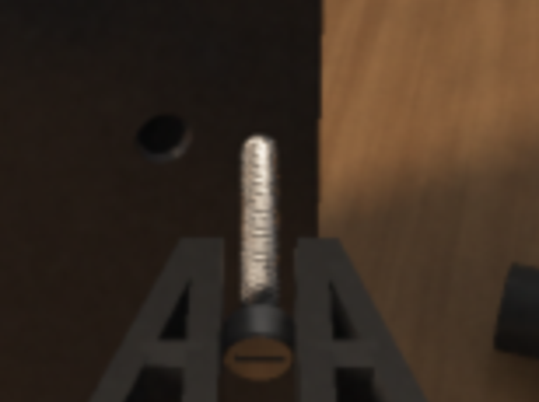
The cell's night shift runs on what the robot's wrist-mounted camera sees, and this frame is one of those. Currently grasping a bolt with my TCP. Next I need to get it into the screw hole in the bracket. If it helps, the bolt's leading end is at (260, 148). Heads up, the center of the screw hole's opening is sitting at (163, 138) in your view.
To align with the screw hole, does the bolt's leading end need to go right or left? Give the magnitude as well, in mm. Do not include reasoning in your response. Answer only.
Left, 7.4 mm
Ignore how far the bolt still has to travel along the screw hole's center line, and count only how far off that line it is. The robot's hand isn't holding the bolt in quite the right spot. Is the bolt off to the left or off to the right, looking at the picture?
It's off to the right.
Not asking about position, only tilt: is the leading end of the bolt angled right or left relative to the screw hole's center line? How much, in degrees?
Right, 18°
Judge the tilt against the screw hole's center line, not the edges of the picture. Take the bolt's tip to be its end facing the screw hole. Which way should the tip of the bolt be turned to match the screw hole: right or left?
Left
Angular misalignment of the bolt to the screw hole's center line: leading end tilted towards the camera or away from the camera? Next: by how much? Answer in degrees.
0°
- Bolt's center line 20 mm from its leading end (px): (259, 322)
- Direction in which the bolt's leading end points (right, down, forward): [0.00, -0.74, 0.67]
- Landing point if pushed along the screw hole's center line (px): (238, 104)
